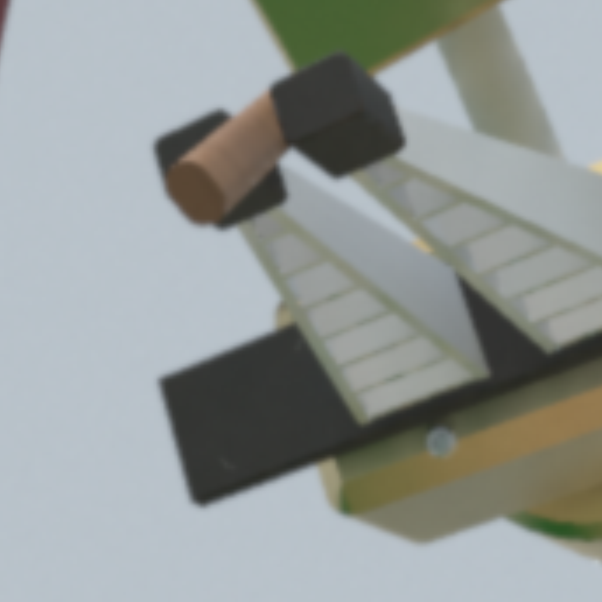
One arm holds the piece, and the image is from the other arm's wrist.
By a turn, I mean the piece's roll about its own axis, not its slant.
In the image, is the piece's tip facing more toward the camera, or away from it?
toward
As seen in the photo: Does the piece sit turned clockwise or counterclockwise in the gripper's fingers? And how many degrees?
12° counterclockwise
